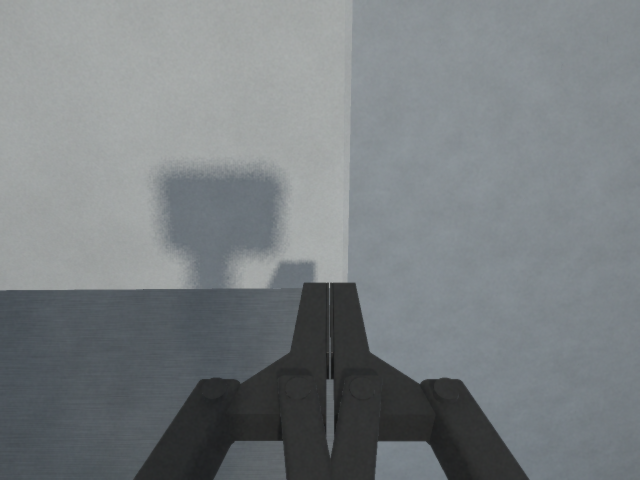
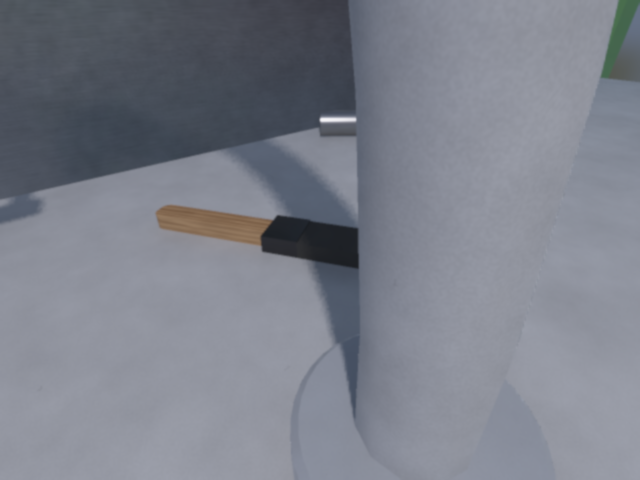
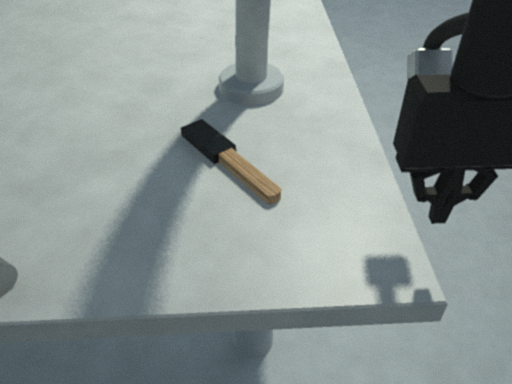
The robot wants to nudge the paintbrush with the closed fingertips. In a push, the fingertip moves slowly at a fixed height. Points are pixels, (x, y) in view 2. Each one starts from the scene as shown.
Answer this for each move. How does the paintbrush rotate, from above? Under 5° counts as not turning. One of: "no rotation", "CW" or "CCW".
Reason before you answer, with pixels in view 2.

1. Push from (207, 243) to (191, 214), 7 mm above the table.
Center of mass: (268, 232)
Looking along the push, its line passes 42 mm left of the center of mass.
Pushing on the left turns it clockwise.
Answer: CW

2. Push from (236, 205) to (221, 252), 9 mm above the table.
Center of mass: (268, 232)
Looking along the push, its line passes 28 mm right of the center of mass.
Pushing on the right turns it counterclockwise.
Answer: CCW

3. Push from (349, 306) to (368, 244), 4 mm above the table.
Center of mass: (268, 232)
Looking along the push, its line passes 72 mm right of the center of mass.
Pushing on the right turns it counterclockwise.
Answer: CCW
